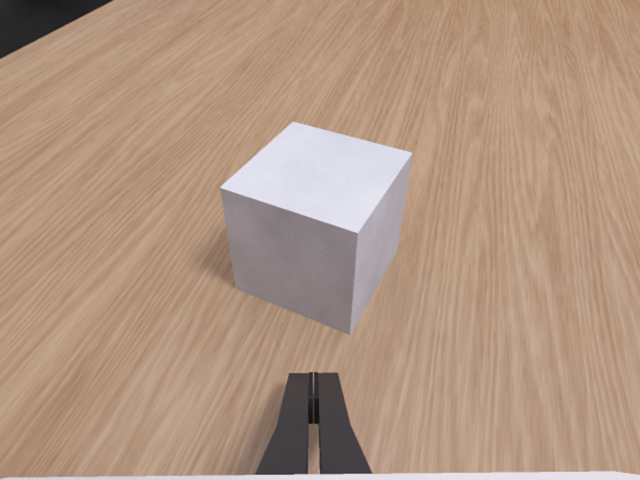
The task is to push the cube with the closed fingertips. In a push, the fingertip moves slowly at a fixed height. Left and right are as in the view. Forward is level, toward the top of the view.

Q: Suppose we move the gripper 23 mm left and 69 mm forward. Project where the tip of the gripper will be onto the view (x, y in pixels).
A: (263, 243)

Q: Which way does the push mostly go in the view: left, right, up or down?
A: up

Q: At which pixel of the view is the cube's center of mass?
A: (320, 223)

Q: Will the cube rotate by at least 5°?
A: Yes.

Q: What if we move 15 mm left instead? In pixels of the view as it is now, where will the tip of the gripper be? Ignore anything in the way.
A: (268, 383)

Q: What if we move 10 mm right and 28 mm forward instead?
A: (339, 316)

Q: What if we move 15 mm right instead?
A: (358, 383)

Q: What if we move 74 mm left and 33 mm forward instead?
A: (120, 306)

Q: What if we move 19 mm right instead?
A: (371, 383)

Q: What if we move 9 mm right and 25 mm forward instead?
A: (337, 322)
